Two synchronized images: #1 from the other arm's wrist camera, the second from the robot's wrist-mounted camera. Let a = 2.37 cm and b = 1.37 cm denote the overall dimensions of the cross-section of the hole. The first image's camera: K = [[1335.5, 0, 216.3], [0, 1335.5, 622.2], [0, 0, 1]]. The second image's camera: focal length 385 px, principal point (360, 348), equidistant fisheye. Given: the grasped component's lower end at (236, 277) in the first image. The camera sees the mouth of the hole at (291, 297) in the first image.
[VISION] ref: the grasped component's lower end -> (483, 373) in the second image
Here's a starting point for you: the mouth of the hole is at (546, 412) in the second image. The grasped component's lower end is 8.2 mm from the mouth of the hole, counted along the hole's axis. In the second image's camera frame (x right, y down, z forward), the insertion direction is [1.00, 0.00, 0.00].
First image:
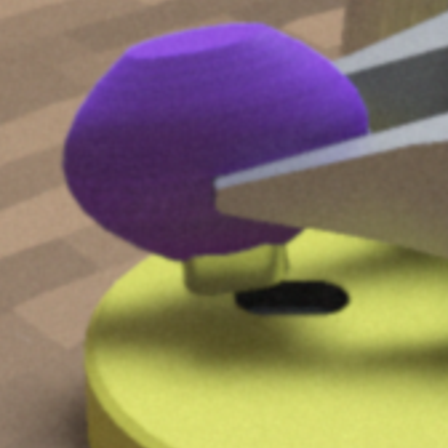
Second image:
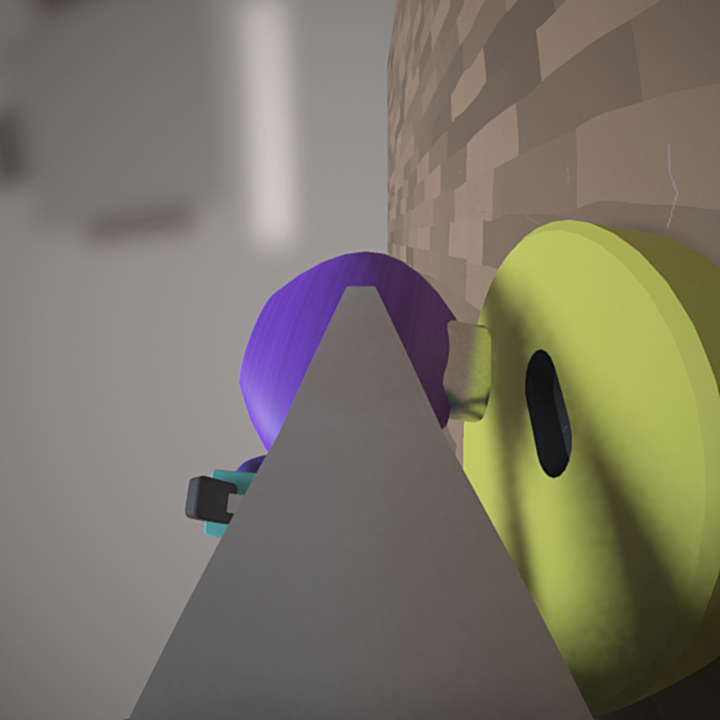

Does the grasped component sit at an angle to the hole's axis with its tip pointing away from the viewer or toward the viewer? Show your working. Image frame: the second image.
If it were straight, the grasped component would be seen about 72° from end-on
It's seen about 78° from end-on
Its tail end leans 78 - 72 = 6° away from the viewer, so its tip points toward the viewer
Answer: Toward

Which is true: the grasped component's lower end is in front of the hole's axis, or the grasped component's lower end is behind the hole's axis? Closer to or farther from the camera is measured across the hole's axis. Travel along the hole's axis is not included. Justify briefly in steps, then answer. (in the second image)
The second image: tip at (483, 373), hole at (546, 412)
The first image: tip at (236, 277), hole at (291, 297)
Let g be the gap along the axis, d the offset away from the second image's camera, and s the offset downward in the second image
s ≈ -7.6 mm
In the second image it looks 12.0 mm out along the axis: 0.89 g + 0.46 d + 0.03 s = 12.0
In the first image it looks 3.1 mm out along the axis: 0.85 g - 0.49 d - 0.18 s = 3.1
Solving: g = 8.2 mm, d = 10.7 mm
Answer: Behind

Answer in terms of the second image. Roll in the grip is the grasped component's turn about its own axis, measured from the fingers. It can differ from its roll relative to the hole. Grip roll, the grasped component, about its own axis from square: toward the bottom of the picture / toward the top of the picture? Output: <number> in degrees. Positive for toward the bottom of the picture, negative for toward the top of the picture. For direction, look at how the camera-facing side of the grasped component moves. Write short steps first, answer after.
Across its tip, its midline runs from (482, 417) to (484, 334)
Square in the fingers, that would run from (484, 413) to (482, 338)
So it's rolled about 9° toward the bottom of the picture
Answer: +9

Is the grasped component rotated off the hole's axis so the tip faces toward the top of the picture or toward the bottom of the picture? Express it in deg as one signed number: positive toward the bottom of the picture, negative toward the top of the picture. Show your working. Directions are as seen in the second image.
Tip at (483, 373)
30 mm back along its center line: (334, 349)
If it were straight, that would be at (330, 373)
The difference has a component of 25.6 px toward the top of the picture
At about 5.13 px/mm, that's 25.6 / 5.13 = 5.0 mm
Its tail end leans asin(5.0 / 30) = 10° that way, so its tip points toward the bottom of the picture
Answer: +10

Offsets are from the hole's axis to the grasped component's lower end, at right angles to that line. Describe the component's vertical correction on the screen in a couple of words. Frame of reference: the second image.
Move it down

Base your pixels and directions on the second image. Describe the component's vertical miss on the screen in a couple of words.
Too far up
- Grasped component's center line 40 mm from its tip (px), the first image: (201, 74)
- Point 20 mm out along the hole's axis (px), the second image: (436, 416)
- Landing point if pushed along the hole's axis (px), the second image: (521, 372)
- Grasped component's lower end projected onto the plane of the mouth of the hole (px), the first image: (235, 314)

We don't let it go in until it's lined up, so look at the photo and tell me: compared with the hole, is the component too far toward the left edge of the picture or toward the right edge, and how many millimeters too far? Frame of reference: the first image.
Toward the left edge, 11.0 mm

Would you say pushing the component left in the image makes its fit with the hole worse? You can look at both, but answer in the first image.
Yes
